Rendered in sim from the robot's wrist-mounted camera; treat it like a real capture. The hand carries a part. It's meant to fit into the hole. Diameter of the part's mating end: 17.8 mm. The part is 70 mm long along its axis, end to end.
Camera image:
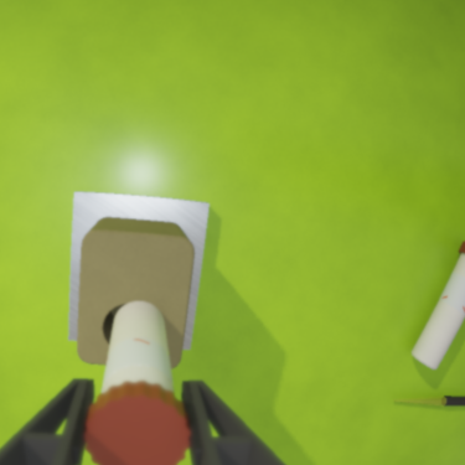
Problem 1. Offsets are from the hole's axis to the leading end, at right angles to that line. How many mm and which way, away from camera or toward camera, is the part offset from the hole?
2 mm toward the camera.

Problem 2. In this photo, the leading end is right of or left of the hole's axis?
right

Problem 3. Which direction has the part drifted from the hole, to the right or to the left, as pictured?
It has drifted to the right.
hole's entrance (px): [128, 328]
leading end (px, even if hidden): [139, 324]
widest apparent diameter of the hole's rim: 53 px
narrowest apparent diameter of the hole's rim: 49 px
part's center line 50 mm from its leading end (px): [137, 393]
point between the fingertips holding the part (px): [138, 388]
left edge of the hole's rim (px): [102, 327]
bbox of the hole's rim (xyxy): [102, 303, 155, 353]
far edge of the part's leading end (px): [138, 345]
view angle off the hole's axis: 21°
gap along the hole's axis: 0 mm
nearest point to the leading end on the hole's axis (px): [128, 328]
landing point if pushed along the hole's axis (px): [139, 324]
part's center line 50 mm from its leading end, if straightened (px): [137, 393]
